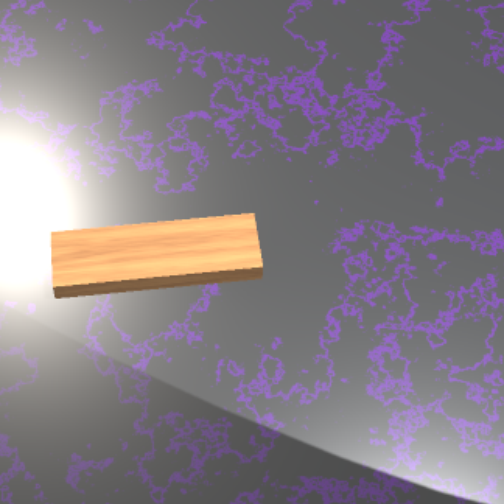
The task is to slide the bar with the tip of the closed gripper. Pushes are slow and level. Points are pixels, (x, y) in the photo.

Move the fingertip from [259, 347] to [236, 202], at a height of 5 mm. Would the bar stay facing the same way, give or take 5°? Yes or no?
No
